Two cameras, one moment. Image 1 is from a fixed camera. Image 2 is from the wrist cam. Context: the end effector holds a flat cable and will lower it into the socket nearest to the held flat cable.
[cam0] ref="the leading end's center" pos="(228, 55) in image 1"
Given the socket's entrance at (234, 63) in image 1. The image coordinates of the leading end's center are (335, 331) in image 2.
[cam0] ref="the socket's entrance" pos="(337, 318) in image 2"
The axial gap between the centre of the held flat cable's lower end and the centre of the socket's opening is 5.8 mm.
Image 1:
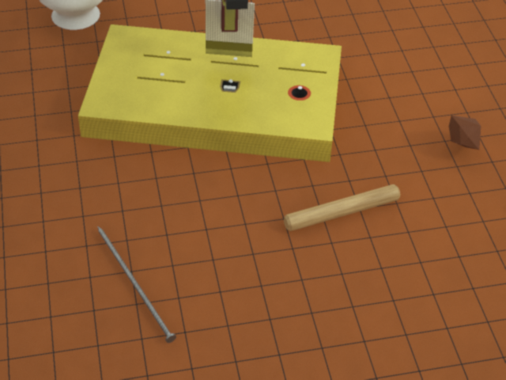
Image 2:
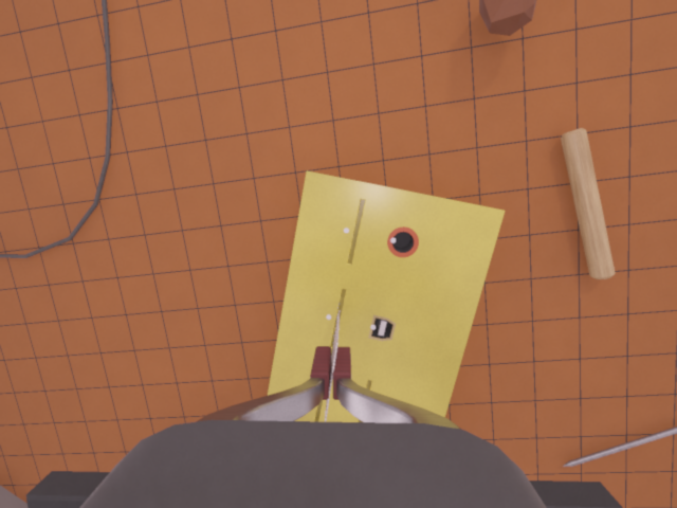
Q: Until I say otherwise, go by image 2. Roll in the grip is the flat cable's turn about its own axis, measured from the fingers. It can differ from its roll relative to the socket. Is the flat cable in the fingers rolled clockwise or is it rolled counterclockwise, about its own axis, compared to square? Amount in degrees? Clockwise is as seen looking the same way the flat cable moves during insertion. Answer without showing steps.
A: Clockwise, 8 degrees

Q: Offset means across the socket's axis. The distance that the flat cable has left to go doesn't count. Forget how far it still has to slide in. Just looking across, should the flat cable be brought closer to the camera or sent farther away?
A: closer

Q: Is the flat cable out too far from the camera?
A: Yes

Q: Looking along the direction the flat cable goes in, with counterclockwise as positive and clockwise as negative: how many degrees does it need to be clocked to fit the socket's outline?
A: -3°

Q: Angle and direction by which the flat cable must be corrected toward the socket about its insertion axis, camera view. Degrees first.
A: 3° clockwise

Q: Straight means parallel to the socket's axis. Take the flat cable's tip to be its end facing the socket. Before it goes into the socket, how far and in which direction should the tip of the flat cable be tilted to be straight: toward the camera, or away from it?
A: 2° toward the camera

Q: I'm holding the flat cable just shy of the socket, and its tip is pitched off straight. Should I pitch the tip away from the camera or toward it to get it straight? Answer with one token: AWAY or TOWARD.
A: TOWARD

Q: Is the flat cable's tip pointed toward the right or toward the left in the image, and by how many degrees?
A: Toward the left, 4°
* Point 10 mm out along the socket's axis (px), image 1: (234, 49)
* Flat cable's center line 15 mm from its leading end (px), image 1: (229, 34)
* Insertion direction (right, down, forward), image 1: [-0.02, 0.69, 0.73]
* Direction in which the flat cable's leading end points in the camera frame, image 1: [-0.04, 0.62, 0.78]
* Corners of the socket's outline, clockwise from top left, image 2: (342, 288), (346, 289), (333, 347), (330, 347)
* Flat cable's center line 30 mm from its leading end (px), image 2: (332, 368)
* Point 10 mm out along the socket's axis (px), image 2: (335, 328)
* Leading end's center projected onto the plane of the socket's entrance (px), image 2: (336, 325)
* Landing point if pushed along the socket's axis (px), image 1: (228, 63)
